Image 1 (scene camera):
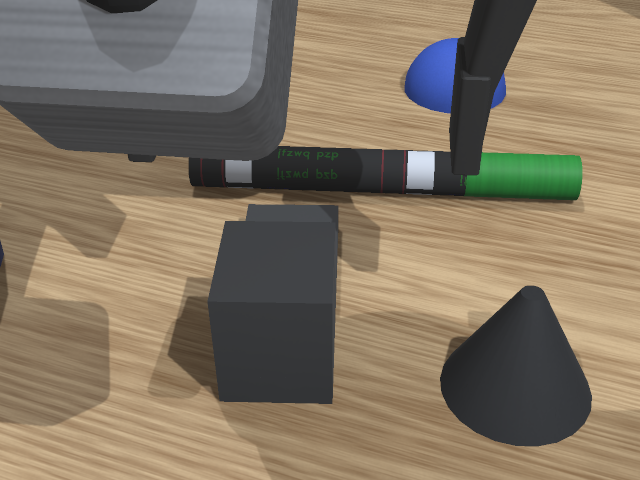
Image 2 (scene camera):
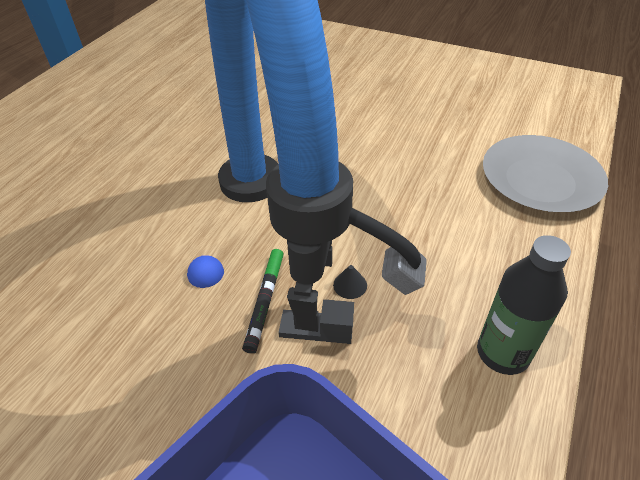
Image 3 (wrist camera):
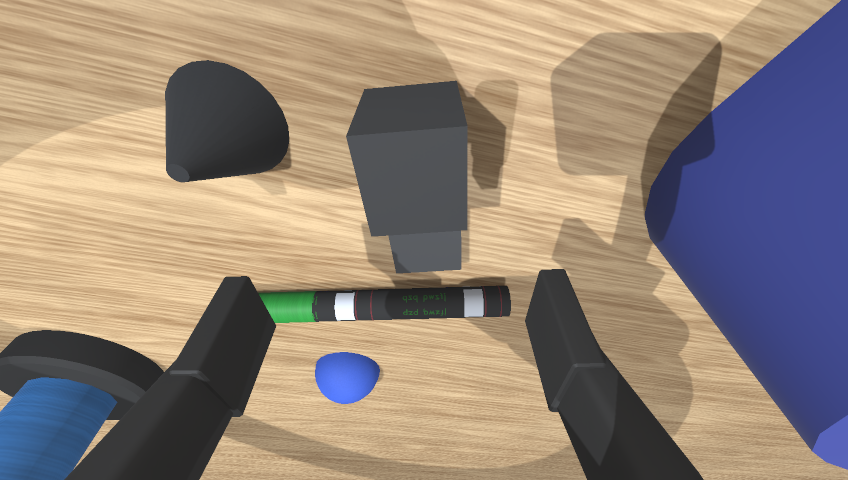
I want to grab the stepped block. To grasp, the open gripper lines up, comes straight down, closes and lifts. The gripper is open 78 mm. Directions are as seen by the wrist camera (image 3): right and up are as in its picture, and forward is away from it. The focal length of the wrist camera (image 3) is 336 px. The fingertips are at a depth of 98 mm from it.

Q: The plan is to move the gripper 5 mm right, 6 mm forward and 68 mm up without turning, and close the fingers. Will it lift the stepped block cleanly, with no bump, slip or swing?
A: Yes
